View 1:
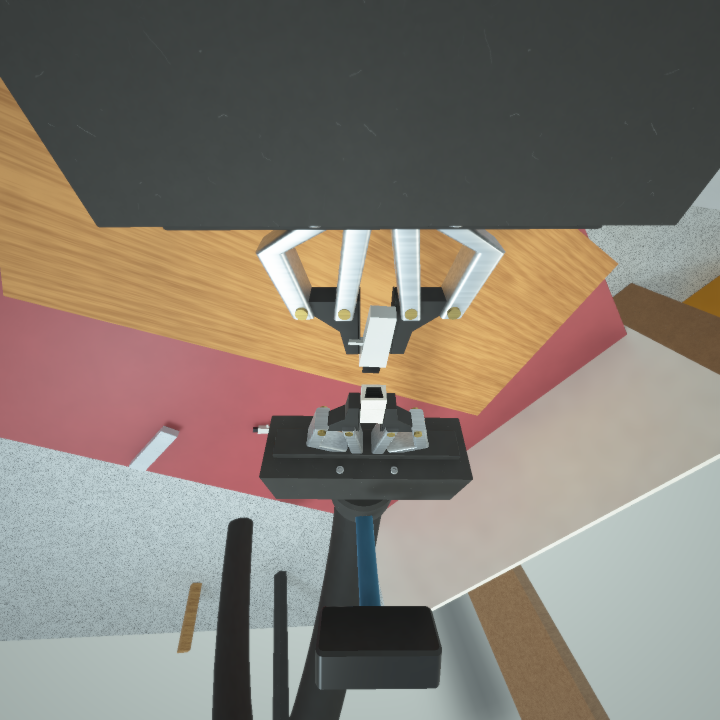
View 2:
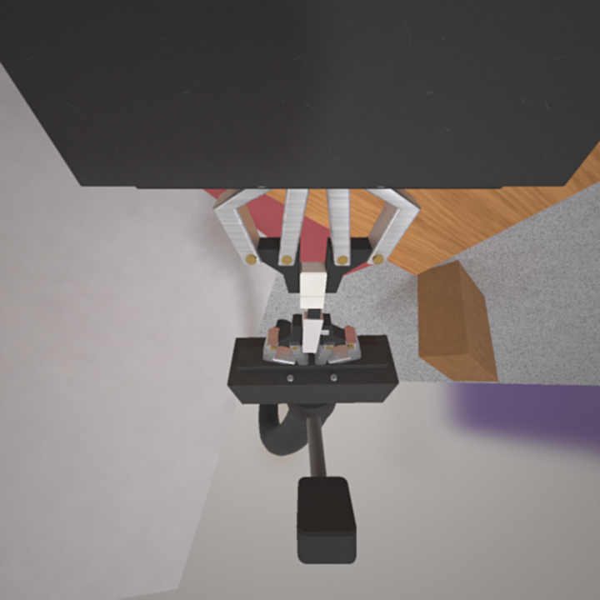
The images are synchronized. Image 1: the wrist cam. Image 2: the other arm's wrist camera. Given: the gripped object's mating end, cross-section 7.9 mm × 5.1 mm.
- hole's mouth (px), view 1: (373, 392)
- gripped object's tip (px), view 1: (370, 368)
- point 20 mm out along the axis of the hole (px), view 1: (377, 367)
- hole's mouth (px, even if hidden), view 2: (311, 302)
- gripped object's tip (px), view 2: (314, 306)
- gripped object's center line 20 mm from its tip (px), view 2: (311, 329)
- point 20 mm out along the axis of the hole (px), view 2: (310, 324)
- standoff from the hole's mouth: 11 mm
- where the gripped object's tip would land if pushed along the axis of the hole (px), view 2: (315, 293)
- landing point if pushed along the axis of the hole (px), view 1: (368, 381)
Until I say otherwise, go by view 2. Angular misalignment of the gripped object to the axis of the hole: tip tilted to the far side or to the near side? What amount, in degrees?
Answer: 8° to the far side
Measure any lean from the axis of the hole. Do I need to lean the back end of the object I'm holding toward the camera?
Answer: No.
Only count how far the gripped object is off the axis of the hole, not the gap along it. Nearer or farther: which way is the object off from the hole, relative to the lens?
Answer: Farther
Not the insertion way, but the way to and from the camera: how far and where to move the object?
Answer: 6 mm closer to the camera
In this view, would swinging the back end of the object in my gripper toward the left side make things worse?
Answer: Yes
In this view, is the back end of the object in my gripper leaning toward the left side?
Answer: Yes
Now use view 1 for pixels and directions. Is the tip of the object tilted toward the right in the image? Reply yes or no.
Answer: no
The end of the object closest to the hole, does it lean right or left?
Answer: It leans left.
